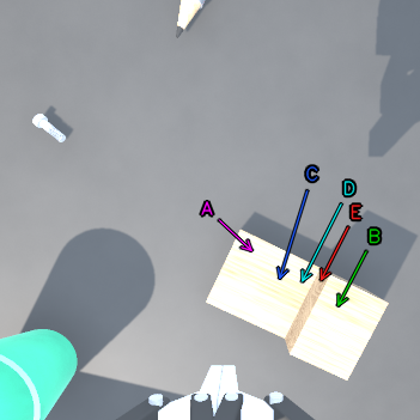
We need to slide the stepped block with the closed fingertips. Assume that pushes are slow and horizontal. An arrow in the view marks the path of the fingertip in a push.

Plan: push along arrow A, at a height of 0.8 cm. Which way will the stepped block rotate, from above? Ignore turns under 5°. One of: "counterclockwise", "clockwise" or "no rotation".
no rotation
